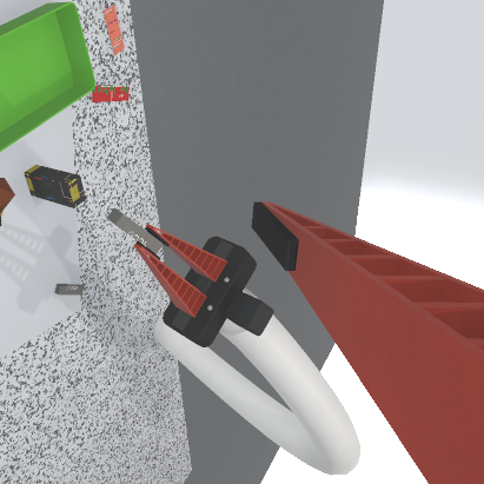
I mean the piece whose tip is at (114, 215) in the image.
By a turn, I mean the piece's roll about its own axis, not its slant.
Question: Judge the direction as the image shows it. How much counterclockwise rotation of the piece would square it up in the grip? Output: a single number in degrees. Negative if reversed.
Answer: 11

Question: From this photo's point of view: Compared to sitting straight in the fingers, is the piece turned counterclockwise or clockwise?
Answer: Clockwise

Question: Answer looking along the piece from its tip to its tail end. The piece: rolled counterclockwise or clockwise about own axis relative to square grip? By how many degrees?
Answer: Clockwise, 11°

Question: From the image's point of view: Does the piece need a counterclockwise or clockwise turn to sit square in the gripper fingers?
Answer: Counterclockwise

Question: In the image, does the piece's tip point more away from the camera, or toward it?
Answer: Toward
